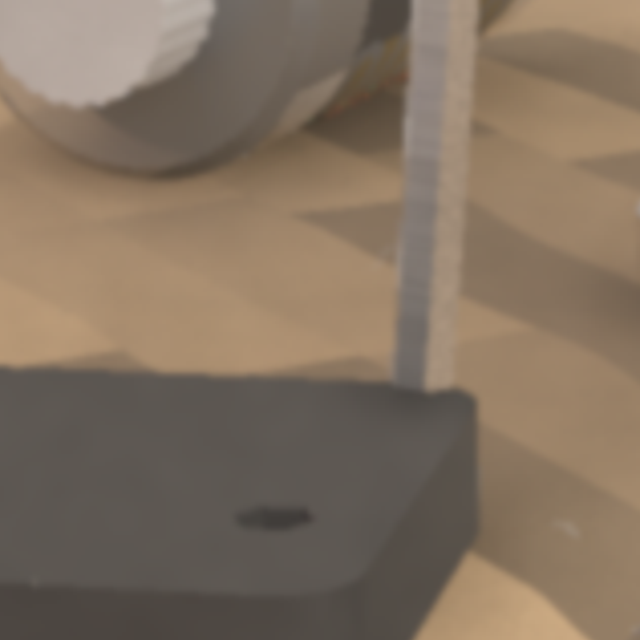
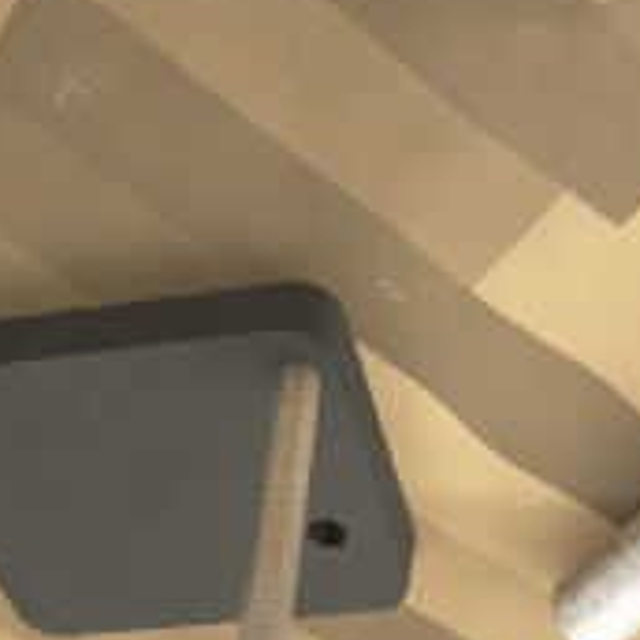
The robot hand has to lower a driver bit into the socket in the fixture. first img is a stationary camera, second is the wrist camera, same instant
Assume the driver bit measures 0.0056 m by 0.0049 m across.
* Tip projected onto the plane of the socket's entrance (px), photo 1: [421, 405]
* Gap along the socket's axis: 1.8 mm
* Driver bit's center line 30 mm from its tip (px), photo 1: [443, 30]
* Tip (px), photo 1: [420, 385]
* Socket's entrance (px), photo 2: [326, 534]
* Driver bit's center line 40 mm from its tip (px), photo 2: [269, 592]
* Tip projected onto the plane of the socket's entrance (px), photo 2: [301, 370]
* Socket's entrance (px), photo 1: [273, 517]

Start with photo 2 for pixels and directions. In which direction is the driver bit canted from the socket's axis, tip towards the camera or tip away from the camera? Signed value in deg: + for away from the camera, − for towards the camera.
+3

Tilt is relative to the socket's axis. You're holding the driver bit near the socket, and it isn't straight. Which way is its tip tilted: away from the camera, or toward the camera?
away
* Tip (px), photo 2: [299, 378]

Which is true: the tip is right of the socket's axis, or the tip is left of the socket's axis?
Left

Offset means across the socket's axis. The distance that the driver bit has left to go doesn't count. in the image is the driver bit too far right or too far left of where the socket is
too far left
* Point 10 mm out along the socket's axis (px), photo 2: [316, 582]

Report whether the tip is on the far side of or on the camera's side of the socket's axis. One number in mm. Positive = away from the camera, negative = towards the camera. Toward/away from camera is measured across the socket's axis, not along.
-28.5
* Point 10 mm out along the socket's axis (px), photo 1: [268, 391]

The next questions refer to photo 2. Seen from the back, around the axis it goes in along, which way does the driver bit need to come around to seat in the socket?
Counterclockwise

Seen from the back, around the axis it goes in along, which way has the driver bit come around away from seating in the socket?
Clockwise

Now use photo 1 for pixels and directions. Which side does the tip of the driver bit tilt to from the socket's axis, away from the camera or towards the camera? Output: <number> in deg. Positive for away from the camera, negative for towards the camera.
+1

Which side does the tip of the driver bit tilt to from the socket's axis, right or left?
Left

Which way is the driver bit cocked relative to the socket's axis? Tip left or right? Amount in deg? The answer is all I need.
Left, 5°
